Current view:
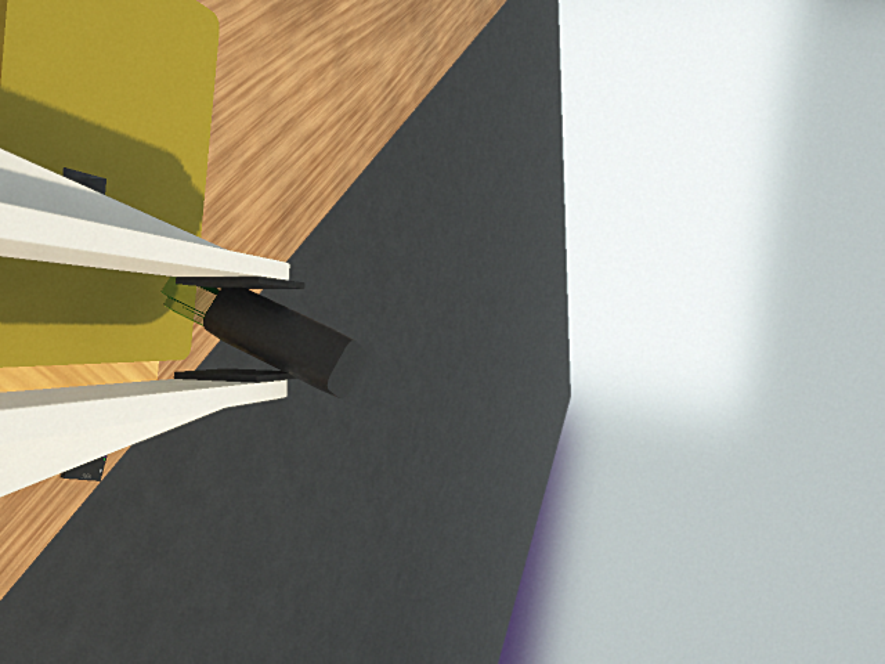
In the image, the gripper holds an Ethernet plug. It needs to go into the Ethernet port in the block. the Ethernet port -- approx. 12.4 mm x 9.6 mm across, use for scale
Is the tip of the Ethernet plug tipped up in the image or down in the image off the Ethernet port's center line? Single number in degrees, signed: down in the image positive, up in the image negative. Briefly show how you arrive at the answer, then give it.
Tip at [180, 289]
50 mm back along its center line: [345, 368]
If it were straight, that would be at [361, 307]
The difference has a component of 62.4 px down in the image
At about 4.37 px/mm, that's 62.4 / 4.37 = 14.3 mm
Its tail end leans asin(14.3 / 50) = 17° that way, so its tip points up in the image
Final answer: -17
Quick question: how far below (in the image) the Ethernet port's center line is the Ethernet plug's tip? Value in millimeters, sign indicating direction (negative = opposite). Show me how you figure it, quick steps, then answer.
Tip at [180, 289], Ethernet port at [84, 189]
Gap along the axis ≈ 11.1 mm
Pushed straight in, it lands at [144, 285]
Its miss has a component of 91.3 px down in the image
Scale that way ≈ 4.19 px/mm
Offset = 91.3 / 4.19 = 21.8 mm
Final answer: 21.8
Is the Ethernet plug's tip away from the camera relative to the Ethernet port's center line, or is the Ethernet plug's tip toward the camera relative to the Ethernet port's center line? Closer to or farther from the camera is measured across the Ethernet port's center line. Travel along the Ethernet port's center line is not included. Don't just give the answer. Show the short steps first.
Tip at [180, 289], Ethernet port at [84, 189]
Gap along the axis ≈ 11.1 mm
Pushed straight in, it lands at [144, 285]
Its miss has a component of 62.6 px away from the camera
Scale that way ≈ 3.15 px/mm
Offset = 62.6 / 3.15 = 19.9 mm
Final answer: Away
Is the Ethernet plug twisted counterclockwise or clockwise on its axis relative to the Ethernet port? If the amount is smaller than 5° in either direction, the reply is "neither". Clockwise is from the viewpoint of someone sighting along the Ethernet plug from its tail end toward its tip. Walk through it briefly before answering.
Across its tip, its midline runs from [170, 304] to [189, 274]
Matched to the Ethernet port, that would run from [174, 305] to [185, 272]
So it's rolled about 20° clockwise
Final answer: Clockwise
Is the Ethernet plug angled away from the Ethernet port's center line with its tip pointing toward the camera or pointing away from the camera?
Away
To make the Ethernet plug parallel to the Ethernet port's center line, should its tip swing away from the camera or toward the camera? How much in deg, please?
Toward, 2°
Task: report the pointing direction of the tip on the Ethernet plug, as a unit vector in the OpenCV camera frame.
[-0.87, -0.38, 0.32]
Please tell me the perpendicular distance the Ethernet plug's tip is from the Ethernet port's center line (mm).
29.5 mm
